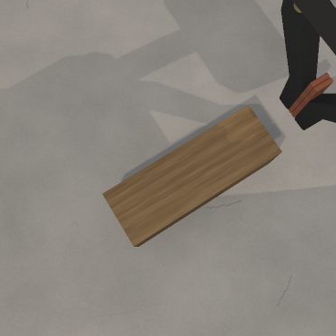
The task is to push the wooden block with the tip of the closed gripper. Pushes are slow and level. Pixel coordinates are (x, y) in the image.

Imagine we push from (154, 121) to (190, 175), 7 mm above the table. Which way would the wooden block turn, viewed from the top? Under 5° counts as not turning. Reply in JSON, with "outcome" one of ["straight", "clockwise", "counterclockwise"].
{"outcome": "straight"}
